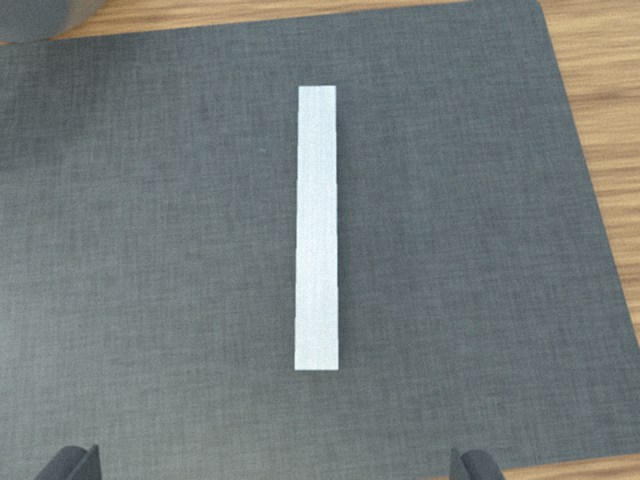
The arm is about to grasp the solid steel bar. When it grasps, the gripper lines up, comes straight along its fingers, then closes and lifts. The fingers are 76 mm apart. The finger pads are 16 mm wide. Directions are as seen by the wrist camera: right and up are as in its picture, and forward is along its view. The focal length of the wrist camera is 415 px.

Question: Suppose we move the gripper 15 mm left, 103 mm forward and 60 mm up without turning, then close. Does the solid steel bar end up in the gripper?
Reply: Yes
